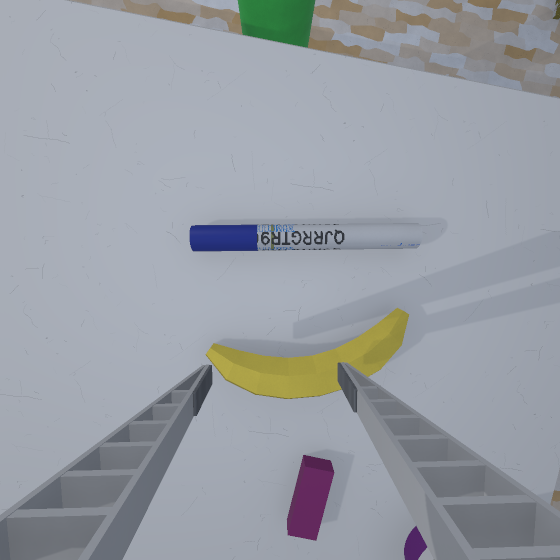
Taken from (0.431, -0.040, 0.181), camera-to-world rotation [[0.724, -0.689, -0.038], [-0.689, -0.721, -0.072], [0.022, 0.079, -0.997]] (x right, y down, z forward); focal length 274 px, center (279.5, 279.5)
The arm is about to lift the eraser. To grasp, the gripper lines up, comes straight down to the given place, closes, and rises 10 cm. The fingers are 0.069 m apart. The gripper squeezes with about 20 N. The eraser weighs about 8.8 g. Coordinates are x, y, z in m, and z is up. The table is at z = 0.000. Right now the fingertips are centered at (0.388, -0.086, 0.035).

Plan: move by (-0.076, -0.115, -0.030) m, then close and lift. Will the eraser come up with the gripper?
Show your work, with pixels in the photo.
Open fingertips: (260, 543) and (358, 540)
Their height above the table: 0.004 m
Way in: clear.
Between the pads: nothing. They close 0.003 m to the side of it.
Answer: No.
